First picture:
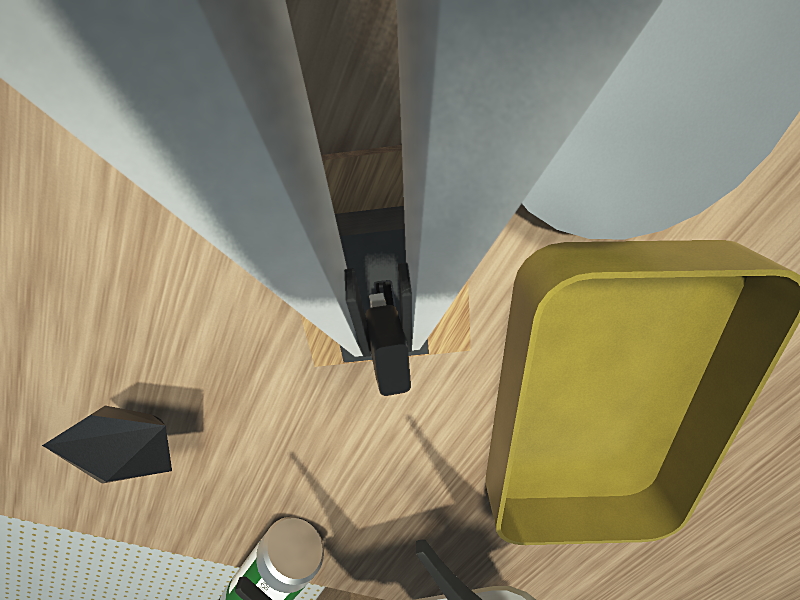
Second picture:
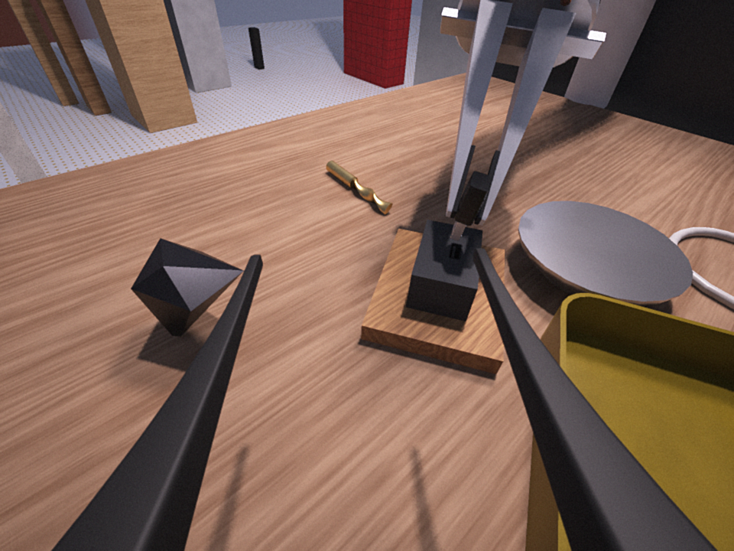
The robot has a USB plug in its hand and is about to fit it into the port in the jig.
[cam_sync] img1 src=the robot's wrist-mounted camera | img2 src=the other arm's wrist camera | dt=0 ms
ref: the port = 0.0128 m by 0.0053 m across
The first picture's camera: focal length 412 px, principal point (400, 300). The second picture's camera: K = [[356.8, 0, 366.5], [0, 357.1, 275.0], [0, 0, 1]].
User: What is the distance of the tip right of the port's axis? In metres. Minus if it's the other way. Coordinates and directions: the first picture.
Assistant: -0.0023
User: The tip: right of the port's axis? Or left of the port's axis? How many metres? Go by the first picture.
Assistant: Left, 0.0023 m
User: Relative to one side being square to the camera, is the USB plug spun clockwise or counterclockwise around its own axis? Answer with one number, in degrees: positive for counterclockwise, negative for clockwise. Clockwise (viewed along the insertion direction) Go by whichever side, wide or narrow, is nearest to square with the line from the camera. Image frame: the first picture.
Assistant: -6
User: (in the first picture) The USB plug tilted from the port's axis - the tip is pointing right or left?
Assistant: Left
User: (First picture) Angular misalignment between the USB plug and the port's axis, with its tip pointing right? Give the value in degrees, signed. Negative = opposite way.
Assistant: -9
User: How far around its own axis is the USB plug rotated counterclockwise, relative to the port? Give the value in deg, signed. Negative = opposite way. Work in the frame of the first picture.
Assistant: -2
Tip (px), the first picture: (378, 309)
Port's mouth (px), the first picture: (385, 298)
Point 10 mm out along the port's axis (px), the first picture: (384, 313)
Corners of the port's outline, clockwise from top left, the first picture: (375, 283), (390, 281), (394, 313), (380, 314)
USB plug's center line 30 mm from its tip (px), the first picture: (392, 366)
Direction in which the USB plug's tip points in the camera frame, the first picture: [-0.17, -0.48, 0.86]
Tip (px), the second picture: (456, 233)
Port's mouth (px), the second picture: (455, 251)
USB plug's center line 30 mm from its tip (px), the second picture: (479, 184)
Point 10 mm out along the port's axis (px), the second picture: (459, 236)
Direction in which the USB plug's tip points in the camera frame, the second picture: [-0.18, 0.68, 0.71]
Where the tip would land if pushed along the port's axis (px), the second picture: (452, 248)
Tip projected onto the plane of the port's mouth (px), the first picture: (378, 294)
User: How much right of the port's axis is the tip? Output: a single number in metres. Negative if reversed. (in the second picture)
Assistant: -0.0021
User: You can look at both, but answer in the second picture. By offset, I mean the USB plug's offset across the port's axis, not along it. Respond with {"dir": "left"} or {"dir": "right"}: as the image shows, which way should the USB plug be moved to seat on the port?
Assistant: {"dir": "right"}
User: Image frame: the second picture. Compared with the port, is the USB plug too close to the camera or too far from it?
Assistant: Too far
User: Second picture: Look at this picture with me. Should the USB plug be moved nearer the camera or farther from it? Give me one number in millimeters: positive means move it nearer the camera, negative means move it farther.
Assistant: +1.6 mm
